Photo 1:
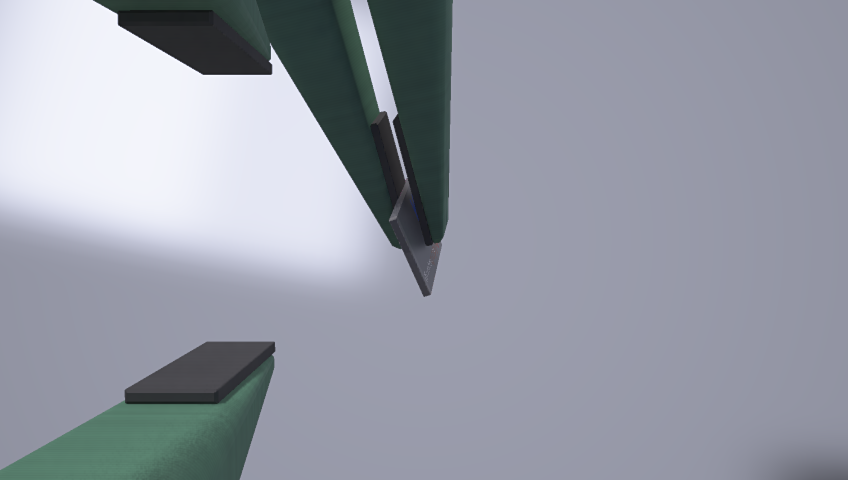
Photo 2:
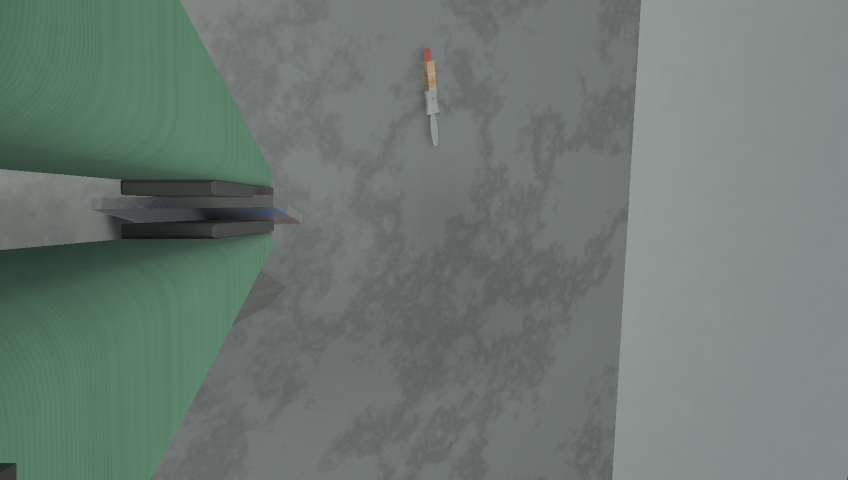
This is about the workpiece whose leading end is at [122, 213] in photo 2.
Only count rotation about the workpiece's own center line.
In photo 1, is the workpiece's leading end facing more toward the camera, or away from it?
Toward
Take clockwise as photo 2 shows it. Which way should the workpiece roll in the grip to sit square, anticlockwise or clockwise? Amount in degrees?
8.2° anticlockwise
